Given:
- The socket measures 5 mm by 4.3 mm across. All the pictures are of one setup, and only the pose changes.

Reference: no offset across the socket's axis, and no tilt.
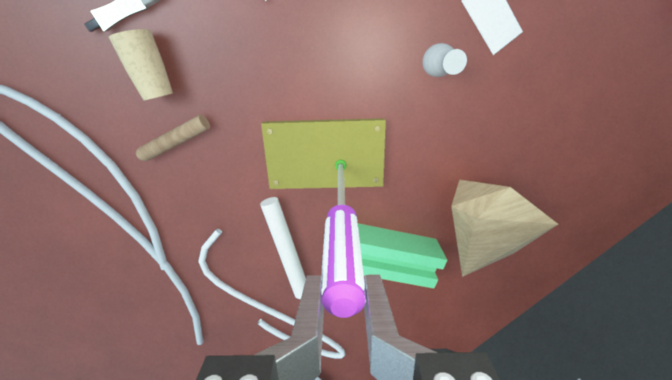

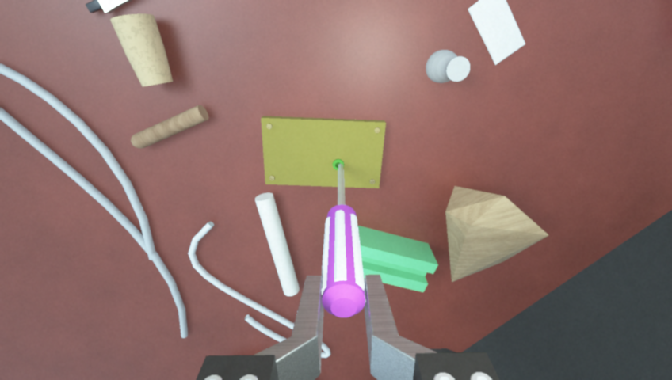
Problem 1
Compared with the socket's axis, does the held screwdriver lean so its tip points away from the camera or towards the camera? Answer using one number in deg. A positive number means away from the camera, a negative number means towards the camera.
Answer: 0

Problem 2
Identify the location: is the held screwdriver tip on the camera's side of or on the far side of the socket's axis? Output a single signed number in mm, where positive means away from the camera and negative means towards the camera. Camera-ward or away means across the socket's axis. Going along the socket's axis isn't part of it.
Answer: 0.5
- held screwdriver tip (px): (340, 165)

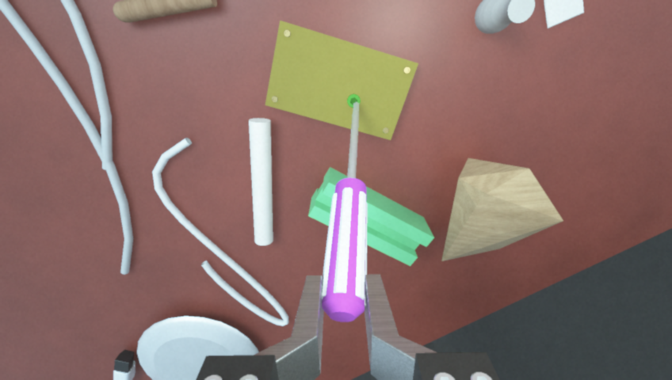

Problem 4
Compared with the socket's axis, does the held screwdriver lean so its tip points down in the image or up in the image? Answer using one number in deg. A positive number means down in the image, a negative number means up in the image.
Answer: -21

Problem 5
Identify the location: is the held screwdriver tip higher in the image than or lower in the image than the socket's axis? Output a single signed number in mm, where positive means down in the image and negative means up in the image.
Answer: 1.8
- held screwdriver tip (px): (356, 104)

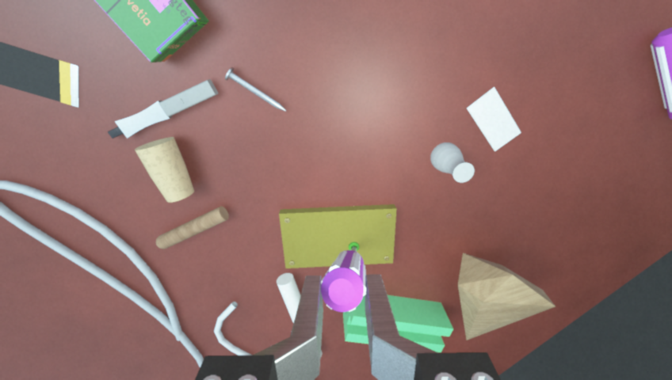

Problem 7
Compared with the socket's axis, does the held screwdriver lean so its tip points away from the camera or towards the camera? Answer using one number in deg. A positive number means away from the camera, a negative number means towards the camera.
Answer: 31

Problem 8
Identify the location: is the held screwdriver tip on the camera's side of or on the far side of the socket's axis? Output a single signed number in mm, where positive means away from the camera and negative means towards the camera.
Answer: 0.0
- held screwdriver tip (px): (354, 249)

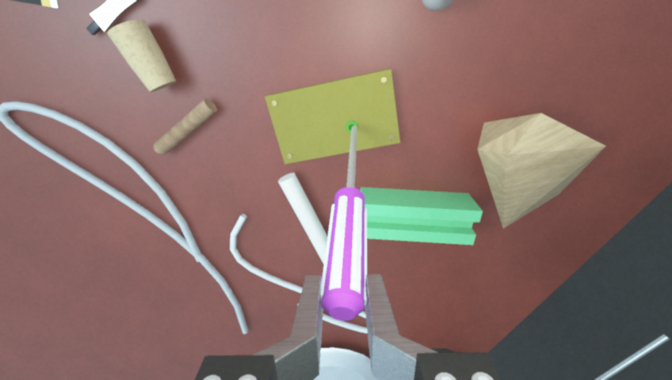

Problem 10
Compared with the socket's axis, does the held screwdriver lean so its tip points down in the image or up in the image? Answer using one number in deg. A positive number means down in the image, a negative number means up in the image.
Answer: -13

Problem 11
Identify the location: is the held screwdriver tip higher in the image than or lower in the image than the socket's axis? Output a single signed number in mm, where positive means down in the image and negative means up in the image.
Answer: -1.1
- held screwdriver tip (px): (354, 127)

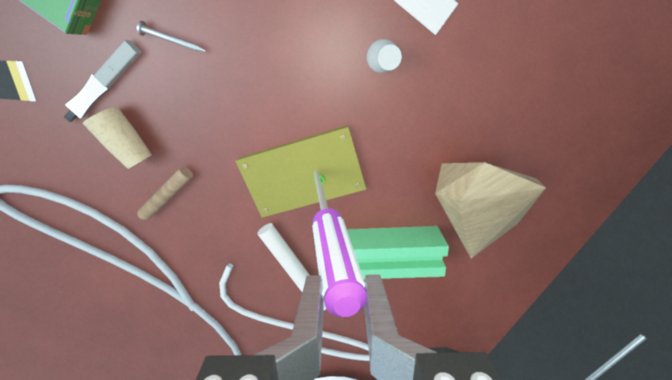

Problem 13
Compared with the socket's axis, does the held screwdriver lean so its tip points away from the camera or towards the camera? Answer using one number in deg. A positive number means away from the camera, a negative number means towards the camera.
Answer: 4

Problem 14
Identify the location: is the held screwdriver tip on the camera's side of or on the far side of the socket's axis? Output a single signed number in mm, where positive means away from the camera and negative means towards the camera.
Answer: -6.3
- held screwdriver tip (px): (316, 173)

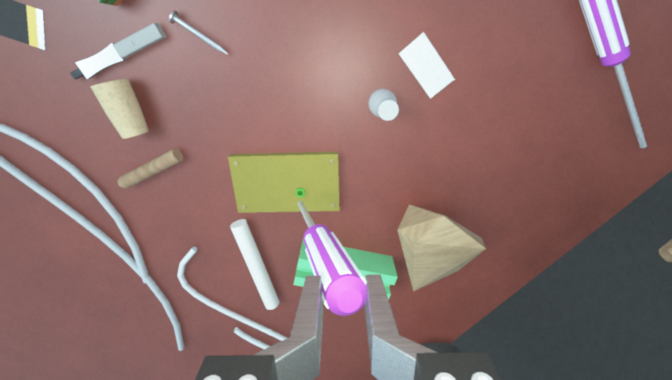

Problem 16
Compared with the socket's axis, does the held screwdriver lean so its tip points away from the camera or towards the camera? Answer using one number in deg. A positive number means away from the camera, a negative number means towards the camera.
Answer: 16

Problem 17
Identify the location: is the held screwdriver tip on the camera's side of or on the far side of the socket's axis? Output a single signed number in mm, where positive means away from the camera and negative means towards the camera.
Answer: -2.8
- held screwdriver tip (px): (300, 202)

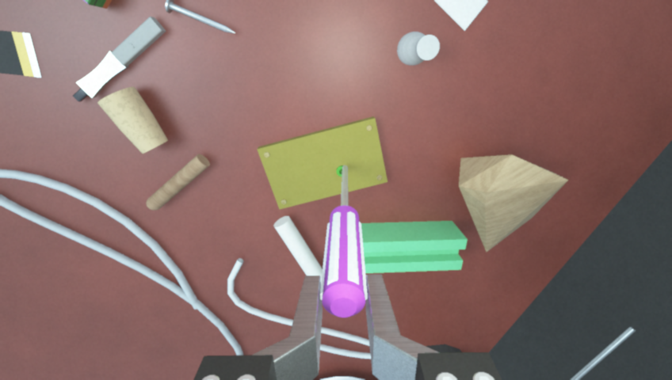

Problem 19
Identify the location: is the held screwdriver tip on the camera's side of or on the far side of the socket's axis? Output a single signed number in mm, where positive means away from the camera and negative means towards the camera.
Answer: -3.4
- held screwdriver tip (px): (345, 167)
